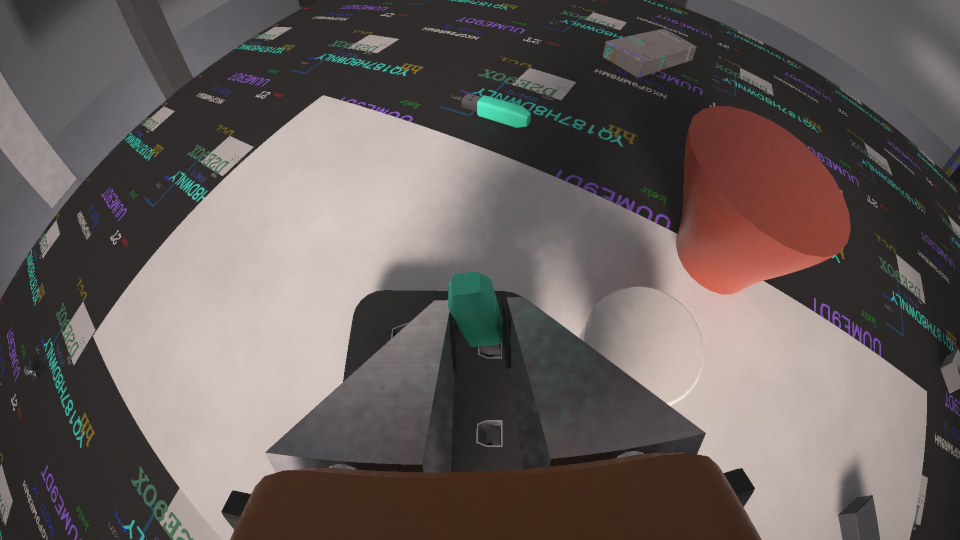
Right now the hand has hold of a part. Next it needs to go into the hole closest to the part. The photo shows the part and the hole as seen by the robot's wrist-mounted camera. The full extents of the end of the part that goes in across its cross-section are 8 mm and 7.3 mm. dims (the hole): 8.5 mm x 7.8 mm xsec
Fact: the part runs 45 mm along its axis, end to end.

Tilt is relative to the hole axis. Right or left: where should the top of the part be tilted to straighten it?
right
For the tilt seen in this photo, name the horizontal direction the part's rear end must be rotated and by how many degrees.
Right, 8.6°
